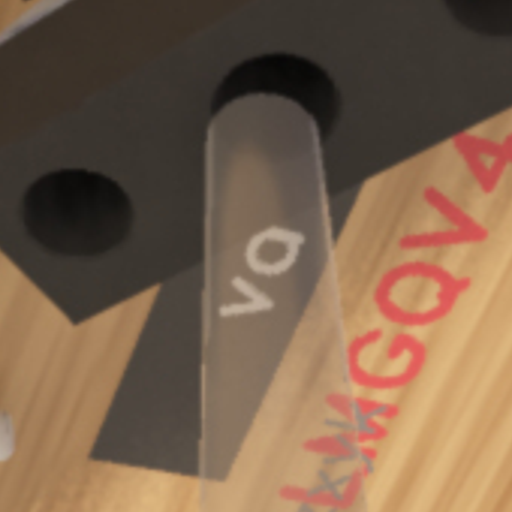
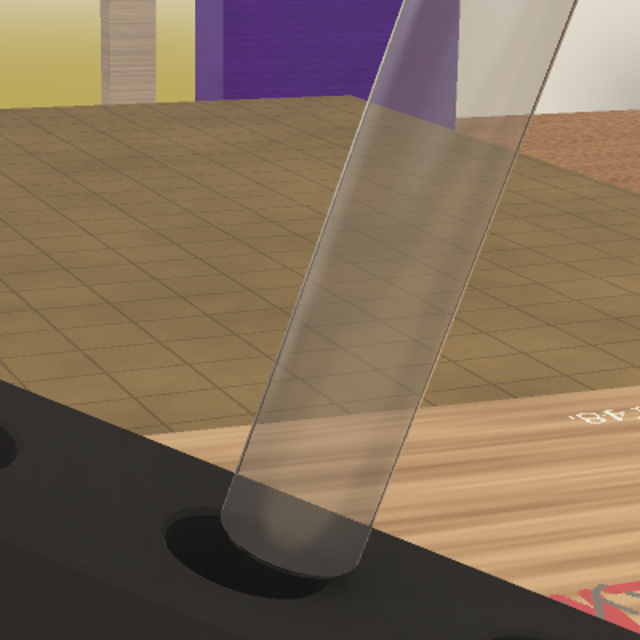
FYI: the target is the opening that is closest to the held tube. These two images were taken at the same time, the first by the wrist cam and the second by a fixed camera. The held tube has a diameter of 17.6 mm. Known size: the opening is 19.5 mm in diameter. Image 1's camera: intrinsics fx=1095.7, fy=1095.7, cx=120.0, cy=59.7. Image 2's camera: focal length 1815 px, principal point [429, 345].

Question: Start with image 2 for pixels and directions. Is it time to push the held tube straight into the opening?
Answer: No. Shift the held tube 4.4 mm left and 1.7 mm closer to the camera. Then push it straight in.
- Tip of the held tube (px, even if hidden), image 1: [262, 137]
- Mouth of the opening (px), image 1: [276, 107]
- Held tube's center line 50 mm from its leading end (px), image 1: [275, 373]
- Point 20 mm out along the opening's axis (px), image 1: [285, 184]
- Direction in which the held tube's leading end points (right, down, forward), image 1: [0.08, -0.51, 0.86]
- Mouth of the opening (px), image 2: [245, 551]
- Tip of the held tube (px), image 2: [288, 542]
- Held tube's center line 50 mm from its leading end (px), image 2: [430, 160]
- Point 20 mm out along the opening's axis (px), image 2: [297, 403]
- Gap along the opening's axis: 2.2 mm
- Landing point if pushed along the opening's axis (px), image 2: [282, 557]
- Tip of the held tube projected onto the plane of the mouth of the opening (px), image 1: [261, 129]
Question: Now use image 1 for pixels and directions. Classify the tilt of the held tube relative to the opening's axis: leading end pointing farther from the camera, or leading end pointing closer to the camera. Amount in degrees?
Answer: Farther, 0.6 degrees
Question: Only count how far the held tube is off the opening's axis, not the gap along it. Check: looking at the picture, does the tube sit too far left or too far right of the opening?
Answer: Too far left
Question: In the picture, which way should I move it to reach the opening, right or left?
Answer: right
